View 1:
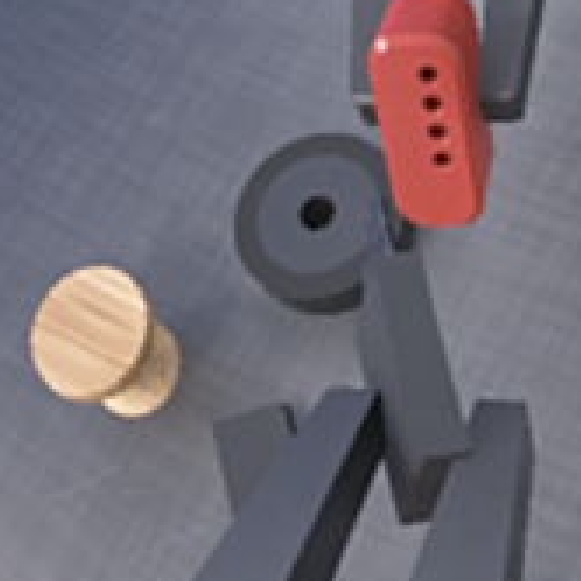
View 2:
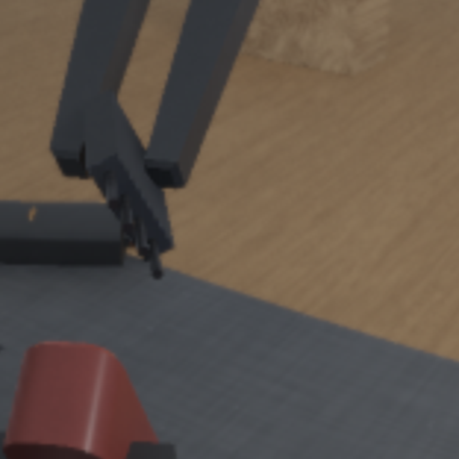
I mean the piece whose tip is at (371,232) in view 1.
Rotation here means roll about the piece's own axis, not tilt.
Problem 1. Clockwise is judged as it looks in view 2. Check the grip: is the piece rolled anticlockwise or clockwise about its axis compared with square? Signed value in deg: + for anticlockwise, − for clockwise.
24

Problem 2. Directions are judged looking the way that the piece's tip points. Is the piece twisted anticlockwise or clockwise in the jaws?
Clockwise

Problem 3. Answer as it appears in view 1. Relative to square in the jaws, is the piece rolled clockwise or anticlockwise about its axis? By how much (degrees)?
24 degrees clockwise

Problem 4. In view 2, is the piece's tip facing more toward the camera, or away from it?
Toward

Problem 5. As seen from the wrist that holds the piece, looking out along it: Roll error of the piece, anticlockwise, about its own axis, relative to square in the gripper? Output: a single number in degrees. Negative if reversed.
-24
